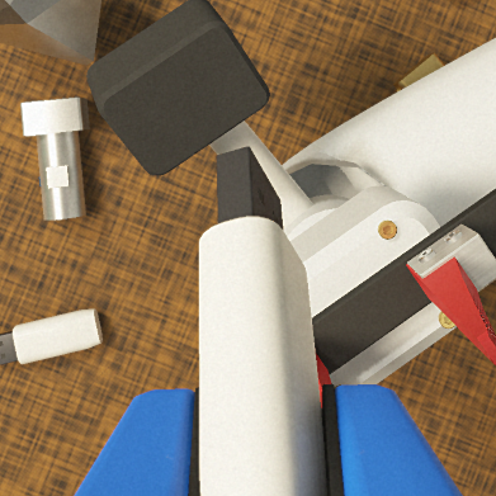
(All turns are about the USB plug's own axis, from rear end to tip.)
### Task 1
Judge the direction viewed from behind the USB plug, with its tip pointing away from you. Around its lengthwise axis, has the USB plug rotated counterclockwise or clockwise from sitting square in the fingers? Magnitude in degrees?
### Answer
Counterclockwise, 19.9°
